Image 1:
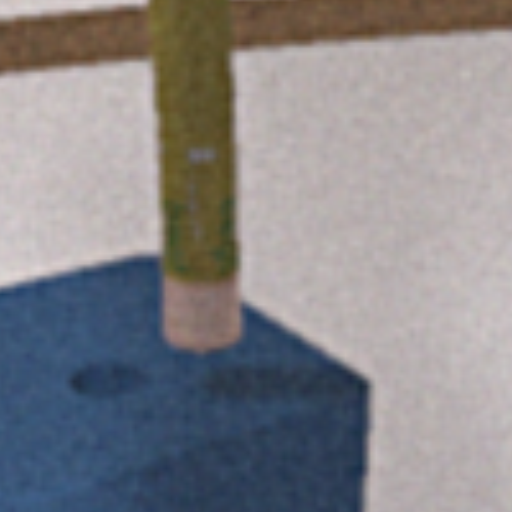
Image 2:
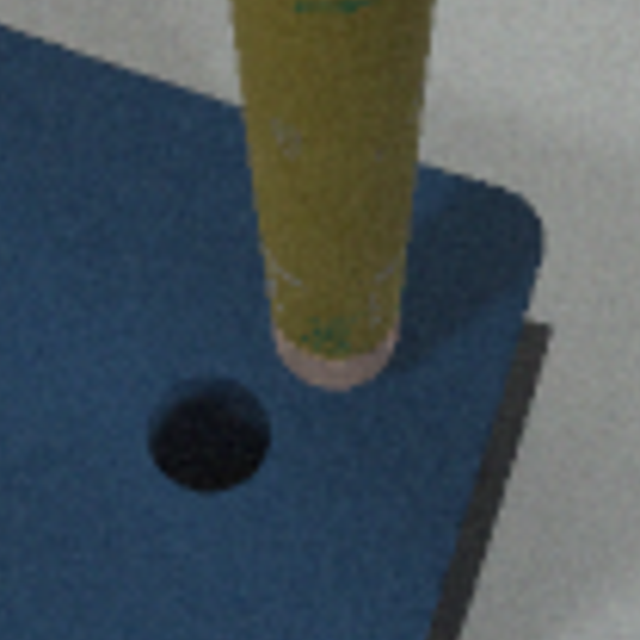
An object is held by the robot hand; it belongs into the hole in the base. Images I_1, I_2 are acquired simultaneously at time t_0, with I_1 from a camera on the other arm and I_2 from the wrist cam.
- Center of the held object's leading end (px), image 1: [202, 338]
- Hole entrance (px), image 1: [107, 379]
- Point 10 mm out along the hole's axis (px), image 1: [104, 323]
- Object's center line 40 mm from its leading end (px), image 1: [194, 94]
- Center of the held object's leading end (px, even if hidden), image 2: [335, 333]
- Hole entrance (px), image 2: [208, 433]
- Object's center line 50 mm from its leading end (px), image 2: [333, 131]
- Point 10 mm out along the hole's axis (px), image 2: [199, 411]
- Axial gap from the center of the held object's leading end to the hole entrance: 7.8 mm
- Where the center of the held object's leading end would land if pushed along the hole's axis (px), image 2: [335, 354]
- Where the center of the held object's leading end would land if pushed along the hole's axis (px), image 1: [203, 382]
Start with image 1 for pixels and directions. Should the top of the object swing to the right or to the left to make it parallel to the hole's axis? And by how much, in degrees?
0.0 degrees
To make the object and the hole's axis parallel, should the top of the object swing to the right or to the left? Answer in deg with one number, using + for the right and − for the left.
0.0
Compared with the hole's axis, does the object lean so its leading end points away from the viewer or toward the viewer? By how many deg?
0.0 degrees
